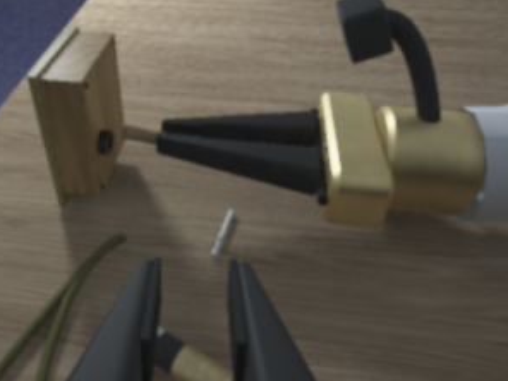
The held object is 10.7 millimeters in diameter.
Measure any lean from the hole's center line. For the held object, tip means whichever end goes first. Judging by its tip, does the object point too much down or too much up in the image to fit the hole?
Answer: up
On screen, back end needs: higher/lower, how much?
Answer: Higher, 5°
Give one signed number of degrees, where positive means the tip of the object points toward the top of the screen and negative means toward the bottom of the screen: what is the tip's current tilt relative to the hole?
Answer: 5
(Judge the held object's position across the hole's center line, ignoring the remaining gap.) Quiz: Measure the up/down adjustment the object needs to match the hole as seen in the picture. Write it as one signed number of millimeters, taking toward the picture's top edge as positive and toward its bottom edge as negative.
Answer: -9 mm
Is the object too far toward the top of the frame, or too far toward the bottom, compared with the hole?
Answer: Too far toward the top
